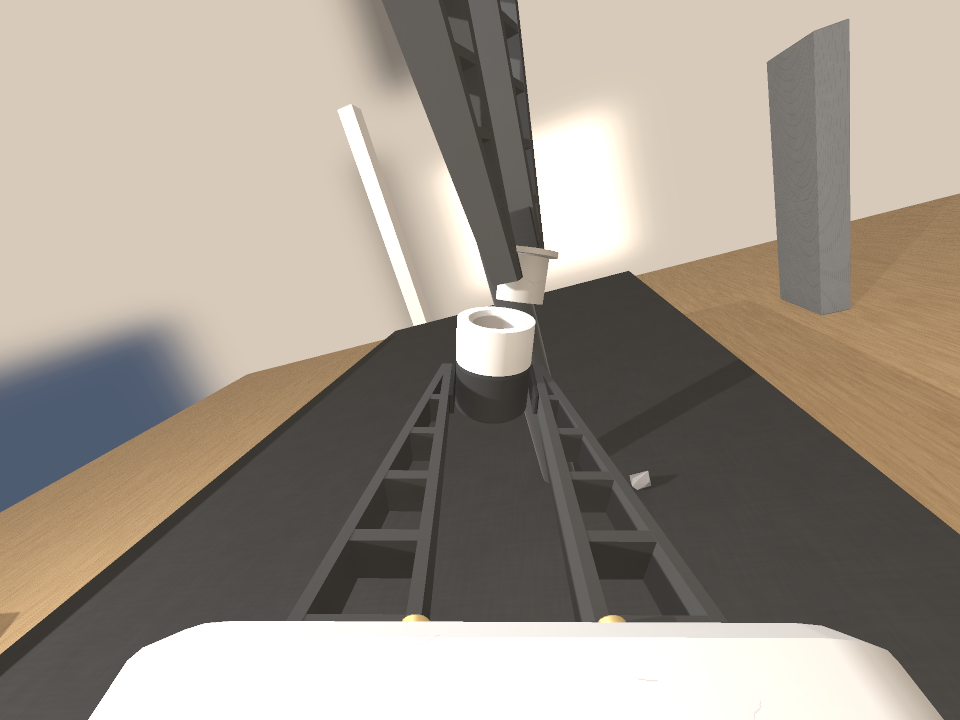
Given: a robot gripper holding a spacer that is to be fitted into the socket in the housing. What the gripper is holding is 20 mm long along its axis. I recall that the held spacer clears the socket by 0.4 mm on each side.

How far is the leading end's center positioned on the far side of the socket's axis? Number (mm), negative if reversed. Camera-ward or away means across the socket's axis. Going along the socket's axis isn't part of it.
-4
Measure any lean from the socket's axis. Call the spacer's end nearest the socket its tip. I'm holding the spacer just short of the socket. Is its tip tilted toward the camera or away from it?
Toward the camera.
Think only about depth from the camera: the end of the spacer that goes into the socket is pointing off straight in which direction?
Toward the camera
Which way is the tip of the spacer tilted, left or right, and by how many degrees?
Left, 3 degrees
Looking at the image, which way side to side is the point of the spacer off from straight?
Left
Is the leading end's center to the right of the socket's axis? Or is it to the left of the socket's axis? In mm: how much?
9 mm right
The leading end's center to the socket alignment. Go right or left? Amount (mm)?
9 mm left
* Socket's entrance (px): [496, 318]
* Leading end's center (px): [519, 301]
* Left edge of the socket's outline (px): [473, 317]
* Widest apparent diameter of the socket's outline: 46 px
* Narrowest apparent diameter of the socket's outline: 16 px
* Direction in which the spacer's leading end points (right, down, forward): [-0.12, 0.97, 0.19]
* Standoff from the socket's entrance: 9 mm
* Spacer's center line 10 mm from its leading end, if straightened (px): [521, 276]
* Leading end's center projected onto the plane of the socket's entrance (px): [517, 323]
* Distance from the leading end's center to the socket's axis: 9 mm
